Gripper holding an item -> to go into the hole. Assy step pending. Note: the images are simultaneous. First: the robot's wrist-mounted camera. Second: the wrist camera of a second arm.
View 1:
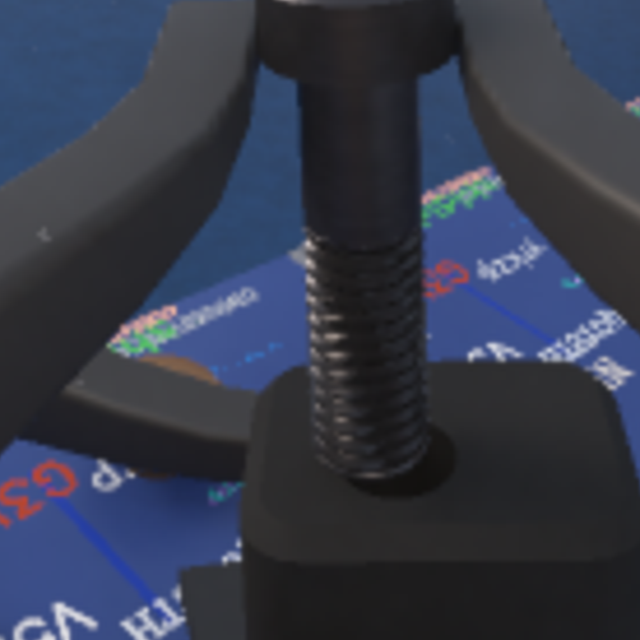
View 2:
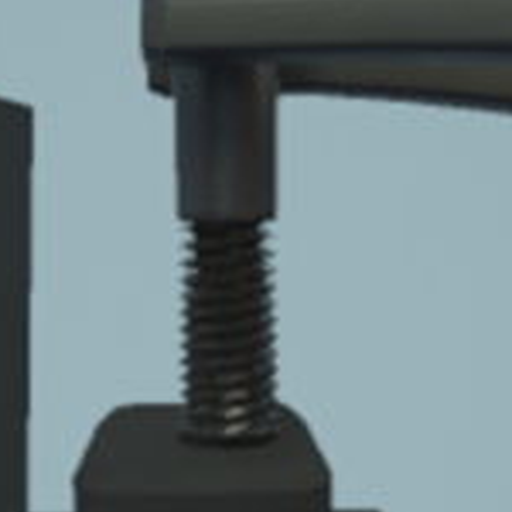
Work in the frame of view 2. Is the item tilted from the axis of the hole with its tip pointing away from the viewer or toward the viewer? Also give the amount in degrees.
0°

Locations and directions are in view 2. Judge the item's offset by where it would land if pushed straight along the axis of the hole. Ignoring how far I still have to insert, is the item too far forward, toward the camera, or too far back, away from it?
It's too far forward.

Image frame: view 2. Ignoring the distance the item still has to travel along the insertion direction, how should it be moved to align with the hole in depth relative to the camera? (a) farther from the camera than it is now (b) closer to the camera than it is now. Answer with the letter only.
a
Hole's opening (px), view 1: (396, 455)
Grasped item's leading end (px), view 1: (370, 443)
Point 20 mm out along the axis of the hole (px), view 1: (390, 239)
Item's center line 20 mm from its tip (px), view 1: (363, 225)
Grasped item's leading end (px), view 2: (229, 428)
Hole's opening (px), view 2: (226, 437)
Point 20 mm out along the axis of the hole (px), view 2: (223, 238)
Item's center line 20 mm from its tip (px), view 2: (227, 224)
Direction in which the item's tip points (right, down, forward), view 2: [0.02, 0.98, 0.17]
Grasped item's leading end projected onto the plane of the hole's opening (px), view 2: (230, 442)
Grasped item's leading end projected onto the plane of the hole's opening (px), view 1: (371, 457)
